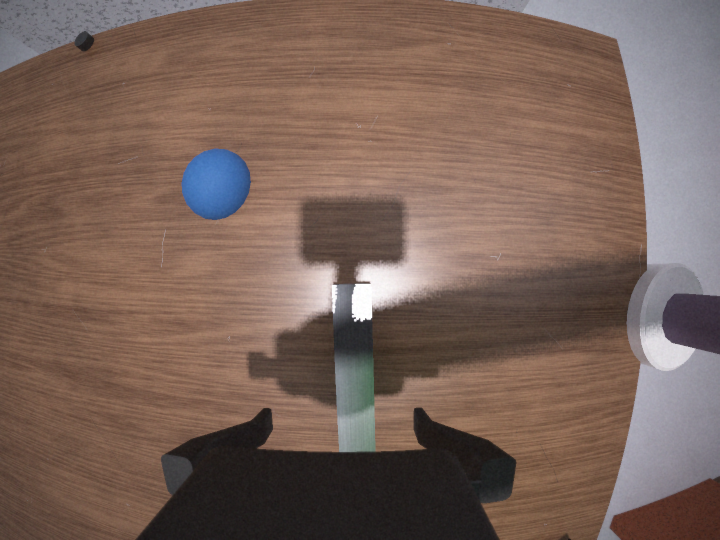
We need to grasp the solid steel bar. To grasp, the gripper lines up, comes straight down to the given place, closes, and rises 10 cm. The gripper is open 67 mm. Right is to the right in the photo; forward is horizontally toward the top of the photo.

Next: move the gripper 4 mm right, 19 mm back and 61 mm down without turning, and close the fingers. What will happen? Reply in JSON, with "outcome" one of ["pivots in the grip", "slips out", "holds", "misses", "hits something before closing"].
{"outcome": "misses"}

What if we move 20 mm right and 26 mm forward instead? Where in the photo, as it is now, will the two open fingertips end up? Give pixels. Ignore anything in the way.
(311, 369) and (457, 365)

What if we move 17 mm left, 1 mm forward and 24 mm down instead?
(252, 399) and (375, 401)

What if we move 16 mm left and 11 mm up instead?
(234, 425) and (381, 429)

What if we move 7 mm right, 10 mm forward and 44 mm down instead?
(300, 376) and (415, 375)

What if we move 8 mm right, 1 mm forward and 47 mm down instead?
(302, 388) and (416, 387)

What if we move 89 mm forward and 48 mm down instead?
(288, 239) and (404, 237)

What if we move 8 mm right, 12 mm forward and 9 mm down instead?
(291, 391) and (428, 389)
